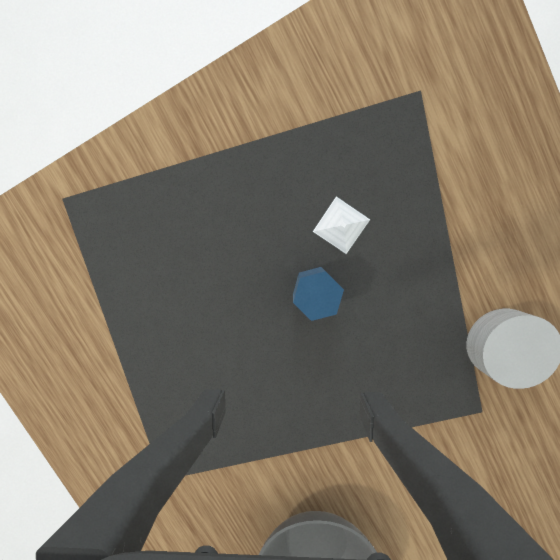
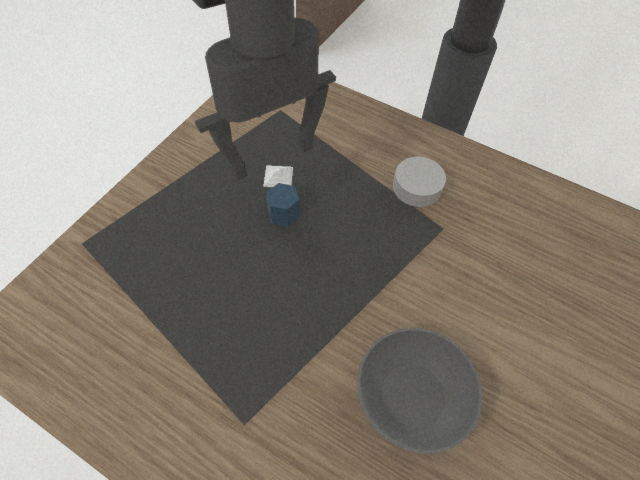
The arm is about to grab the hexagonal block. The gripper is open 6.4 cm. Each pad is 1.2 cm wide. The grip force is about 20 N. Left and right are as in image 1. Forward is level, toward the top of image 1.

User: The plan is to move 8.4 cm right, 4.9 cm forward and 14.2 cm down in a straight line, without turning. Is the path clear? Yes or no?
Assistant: No
